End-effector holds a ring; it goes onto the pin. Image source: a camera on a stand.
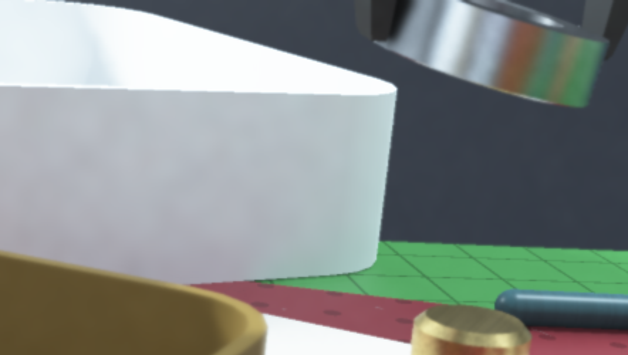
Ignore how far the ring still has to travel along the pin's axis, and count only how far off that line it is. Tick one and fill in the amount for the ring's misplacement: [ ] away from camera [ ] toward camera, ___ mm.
Away from camera, 10.7 mm
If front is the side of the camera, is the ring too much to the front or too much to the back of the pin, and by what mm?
Too much to the back, 10.7 mm.
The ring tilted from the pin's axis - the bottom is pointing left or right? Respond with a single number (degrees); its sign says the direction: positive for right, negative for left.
-10
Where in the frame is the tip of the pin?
[474, 318]
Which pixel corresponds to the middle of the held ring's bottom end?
[478, 69]
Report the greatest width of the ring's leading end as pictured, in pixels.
229 px
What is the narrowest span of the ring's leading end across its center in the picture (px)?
26 px
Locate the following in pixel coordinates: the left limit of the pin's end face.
[425, 312]
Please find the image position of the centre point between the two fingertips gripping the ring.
[486, 47]
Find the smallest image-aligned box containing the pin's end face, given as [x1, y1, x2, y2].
[425, 304, 523, 334]
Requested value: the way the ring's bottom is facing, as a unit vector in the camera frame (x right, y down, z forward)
[-0.29, 0.91, 0.30]
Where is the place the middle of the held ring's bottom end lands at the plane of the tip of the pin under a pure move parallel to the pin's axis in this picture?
[447, 300]
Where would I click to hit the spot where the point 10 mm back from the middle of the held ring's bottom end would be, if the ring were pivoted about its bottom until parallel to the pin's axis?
[485, 18]
